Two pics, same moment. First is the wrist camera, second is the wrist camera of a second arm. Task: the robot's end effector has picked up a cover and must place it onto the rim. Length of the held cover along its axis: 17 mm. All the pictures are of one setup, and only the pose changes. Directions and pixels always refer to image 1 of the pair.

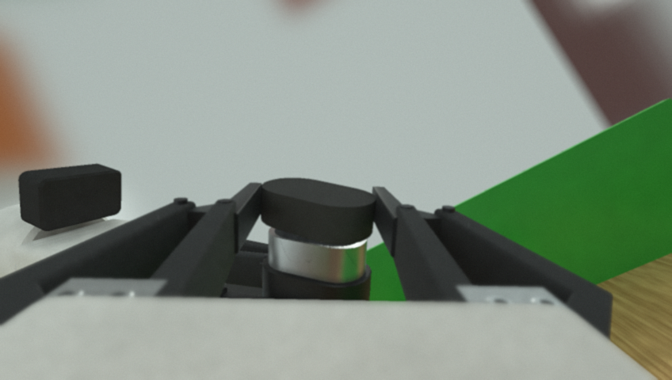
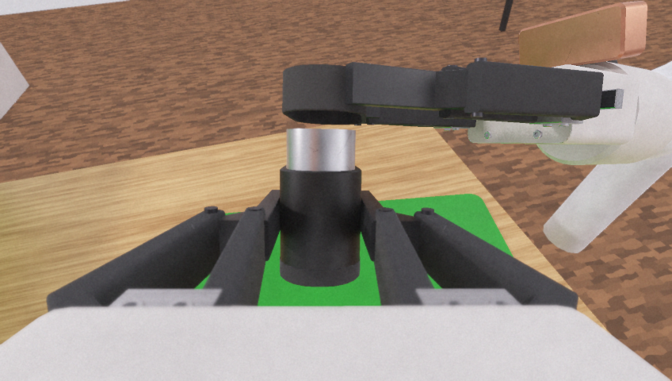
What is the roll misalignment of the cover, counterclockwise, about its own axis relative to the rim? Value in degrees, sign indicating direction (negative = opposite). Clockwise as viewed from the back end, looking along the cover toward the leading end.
-7

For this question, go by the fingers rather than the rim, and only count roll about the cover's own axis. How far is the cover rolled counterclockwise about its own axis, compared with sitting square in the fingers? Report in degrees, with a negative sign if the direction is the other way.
-31

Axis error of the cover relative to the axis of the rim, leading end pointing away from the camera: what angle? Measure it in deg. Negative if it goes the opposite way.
2
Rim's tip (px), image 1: [317, 233]
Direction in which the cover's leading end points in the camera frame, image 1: [-0.08, 0.96, 0.25]
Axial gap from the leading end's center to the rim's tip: 5.6 mm

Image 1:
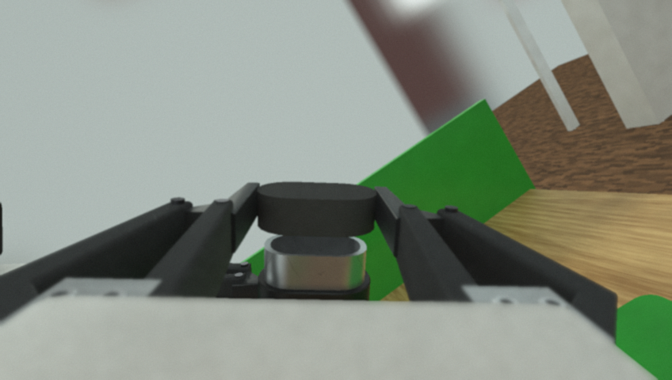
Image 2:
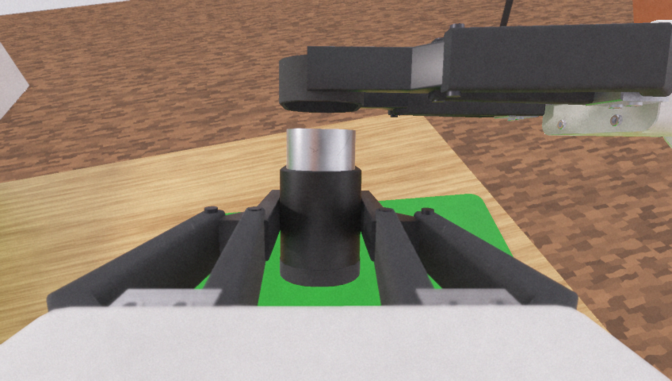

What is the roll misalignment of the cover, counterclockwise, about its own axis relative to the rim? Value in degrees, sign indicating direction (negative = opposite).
0

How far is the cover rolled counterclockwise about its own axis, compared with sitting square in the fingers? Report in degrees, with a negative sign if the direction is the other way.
0

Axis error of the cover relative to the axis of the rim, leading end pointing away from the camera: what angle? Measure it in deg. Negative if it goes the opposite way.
0
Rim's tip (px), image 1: [315, 244]
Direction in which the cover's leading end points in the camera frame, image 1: [-0.04, 0.98, 0.22]
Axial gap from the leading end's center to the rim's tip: 10.2 mm

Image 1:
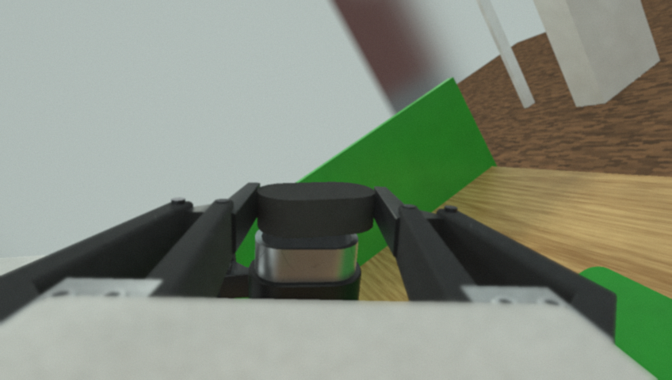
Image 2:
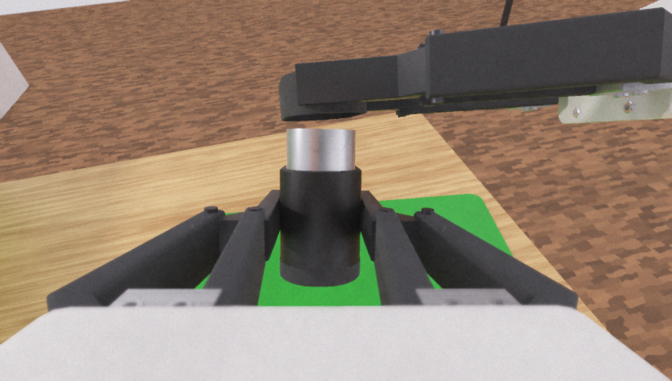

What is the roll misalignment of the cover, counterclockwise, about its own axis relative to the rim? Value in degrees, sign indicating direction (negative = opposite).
10

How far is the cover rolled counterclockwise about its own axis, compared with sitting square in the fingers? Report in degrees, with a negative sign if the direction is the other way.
16

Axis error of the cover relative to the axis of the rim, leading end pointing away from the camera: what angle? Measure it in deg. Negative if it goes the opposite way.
-4
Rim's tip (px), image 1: [307, 235]
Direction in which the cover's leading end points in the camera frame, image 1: [-0.04, 0.98, 0.22]
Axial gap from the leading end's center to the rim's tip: 6.3 mm

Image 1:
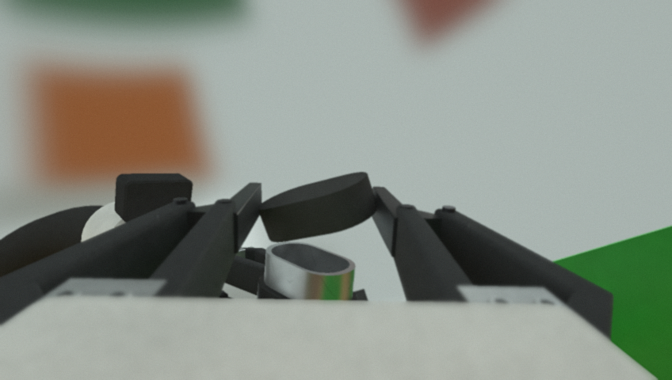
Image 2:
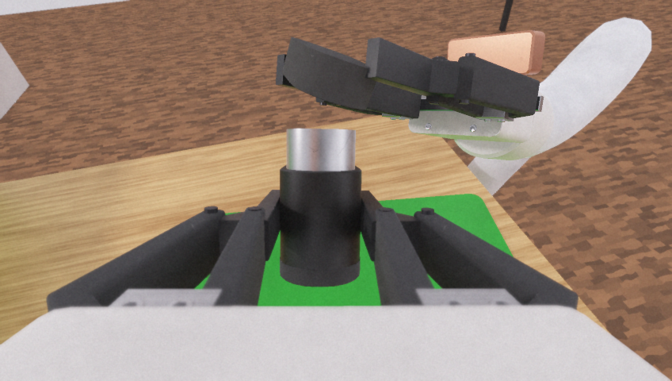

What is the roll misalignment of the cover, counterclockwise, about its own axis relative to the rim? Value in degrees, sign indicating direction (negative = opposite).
18

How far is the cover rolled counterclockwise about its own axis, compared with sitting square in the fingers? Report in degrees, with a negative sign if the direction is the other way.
-25

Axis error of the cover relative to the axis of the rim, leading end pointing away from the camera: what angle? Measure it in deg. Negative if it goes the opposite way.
2
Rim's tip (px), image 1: [309, 256]
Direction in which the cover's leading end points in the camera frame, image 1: [0.31, 0.93, 0.19]
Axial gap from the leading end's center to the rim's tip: 19.3 mm
